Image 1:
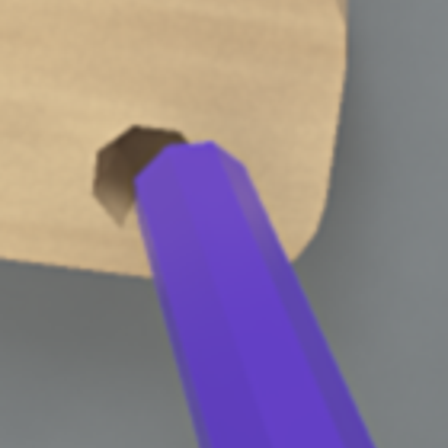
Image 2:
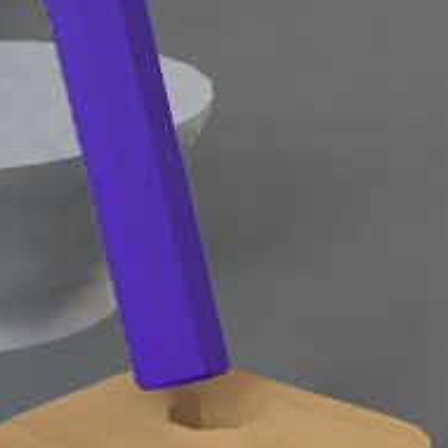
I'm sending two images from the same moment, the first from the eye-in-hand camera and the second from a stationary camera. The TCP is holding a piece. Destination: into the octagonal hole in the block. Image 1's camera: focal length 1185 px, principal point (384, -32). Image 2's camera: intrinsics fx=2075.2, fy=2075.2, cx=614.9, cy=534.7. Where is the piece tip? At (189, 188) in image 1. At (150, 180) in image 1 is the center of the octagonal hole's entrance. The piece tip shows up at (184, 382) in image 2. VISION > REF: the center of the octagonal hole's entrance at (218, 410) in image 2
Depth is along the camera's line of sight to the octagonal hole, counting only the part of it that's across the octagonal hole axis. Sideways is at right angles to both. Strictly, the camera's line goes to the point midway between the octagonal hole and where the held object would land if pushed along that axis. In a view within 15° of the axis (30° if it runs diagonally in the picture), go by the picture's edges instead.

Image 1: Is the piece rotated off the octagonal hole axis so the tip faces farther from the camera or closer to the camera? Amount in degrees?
1.8 degrees closer

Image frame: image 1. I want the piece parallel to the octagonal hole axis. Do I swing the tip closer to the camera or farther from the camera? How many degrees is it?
1.8 degrees farther

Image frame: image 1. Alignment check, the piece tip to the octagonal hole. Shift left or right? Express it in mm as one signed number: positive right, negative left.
-4

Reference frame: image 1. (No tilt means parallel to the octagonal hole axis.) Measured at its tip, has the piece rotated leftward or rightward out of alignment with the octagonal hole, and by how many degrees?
Leftward, 20.2°

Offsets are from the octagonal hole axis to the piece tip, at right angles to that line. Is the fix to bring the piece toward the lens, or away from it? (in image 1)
Away from the lens, 2 mm.

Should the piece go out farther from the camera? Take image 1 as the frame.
Yes
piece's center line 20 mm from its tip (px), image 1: (228, 293)
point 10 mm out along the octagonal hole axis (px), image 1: (133, 215)
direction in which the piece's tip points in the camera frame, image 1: [-0.33, -0.34, 0.88]
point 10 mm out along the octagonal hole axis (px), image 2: (211, 338)
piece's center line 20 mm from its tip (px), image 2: (148, 229)
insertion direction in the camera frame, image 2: [0.00, 0.90, 0.45]
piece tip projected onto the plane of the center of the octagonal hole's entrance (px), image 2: (186, 404)
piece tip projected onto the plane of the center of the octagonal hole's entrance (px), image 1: (193, 178)
